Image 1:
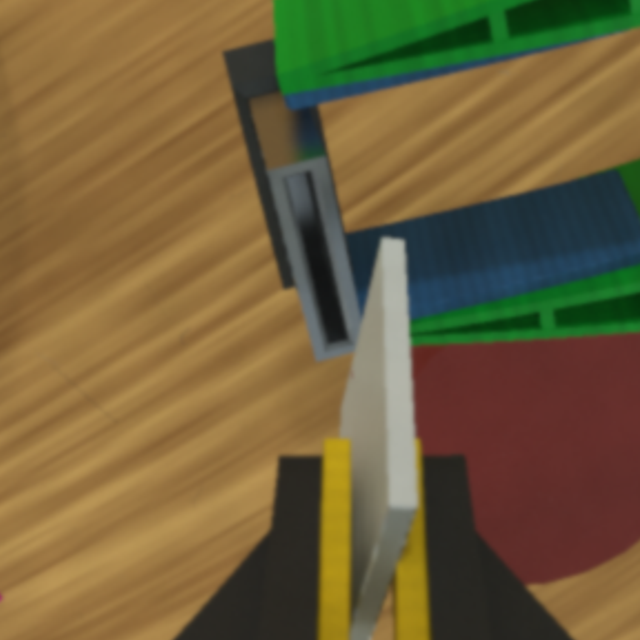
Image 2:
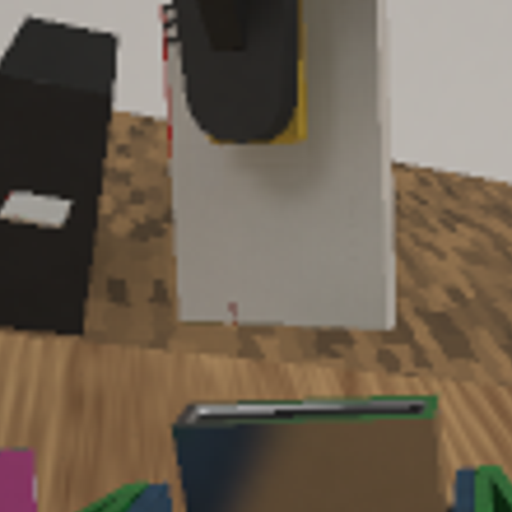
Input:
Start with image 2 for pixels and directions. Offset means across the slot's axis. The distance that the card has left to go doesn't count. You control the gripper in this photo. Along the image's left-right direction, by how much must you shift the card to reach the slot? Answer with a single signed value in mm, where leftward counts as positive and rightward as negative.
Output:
-1.2 mm
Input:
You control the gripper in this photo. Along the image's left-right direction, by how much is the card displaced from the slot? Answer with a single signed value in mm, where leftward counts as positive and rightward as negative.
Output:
+1.2 mm
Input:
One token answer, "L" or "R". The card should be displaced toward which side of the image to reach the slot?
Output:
R
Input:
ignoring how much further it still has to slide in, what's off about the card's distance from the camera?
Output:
it's too close
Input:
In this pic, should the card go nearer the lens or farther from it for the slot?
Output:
Farther
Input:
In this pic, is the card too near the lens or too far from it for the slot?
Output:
Too near
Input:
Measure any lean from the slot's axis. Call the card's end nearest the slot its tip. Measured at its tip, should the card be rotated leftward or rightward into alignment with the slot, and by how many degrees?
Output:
Rightward, 4.8°
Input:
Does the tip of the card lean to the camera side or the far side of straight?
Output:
It leans to the camera side, by 11.5°.
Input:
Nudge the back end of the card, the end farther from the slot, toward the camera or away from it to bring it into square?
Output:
Toward the camera
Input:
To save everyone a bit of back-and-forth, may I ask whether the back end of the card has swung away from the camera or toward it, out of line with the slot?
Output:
Away
